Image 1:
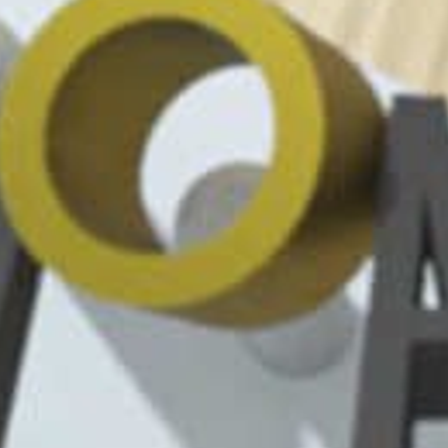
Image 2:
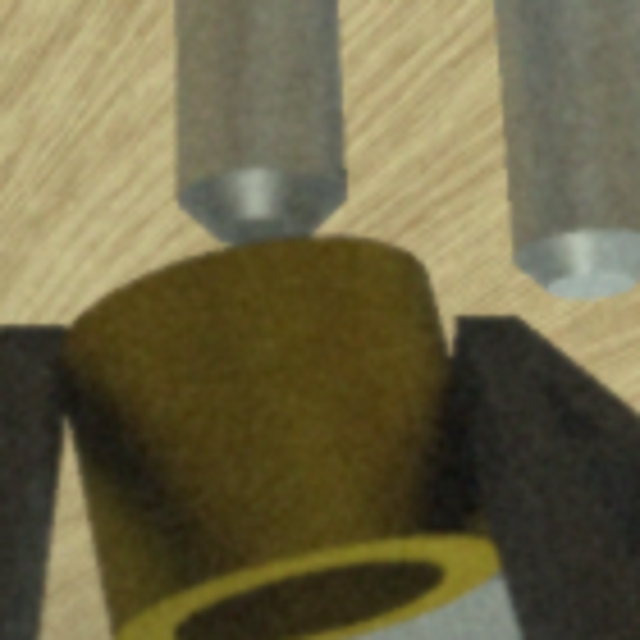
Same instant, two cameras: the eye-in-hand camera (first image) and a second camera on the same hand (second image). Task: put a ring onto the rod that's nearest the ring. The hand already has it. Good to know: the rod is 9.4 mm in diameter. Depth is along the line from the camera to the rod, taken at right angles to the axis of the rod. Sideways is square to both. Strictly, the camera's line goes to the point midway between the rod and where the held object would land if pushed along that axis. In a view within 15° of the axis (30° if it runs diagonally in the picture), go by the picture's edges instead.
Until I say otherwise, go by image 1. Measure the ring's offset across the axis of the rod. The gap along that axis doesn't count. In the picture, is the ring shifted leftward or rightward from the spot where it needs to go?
It's shifted rightward.
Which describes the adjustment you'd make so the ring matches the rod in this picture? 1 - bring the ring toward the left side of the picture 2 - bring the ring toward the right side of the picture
1
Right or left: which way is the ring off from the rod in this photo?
It's off to the right.
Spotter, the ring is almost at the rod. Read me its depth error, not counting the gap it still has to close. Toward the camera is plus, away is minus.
-1.2 mm
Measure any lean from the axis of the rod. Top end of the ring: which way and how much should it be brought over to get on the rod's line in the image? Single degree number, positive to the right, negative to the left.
12°
